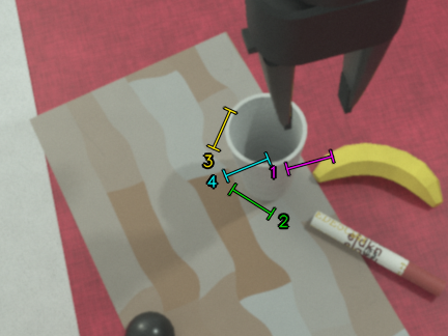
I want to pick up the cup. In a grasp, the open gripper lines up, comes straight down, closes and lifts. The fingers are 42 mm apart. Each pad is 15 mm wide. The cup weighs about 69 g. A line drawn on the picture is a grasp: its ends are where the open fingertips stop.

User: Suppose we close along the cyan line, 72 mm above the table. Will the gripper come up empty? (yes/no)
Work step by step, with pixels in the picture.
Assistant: Open fingertips: [225, 175] and [268, 158]
Way in: clear.
The fingers overlap it by 37 mm from their tips.
Width at the pads: 12 mm
Once gripped, the pads press on it about 15° from head-on.
Weight: about 69 g
Center of mass: [267, 156], 32 mm horizontally from the middle of where it's gripped
The pads can hold that.
Answer: no
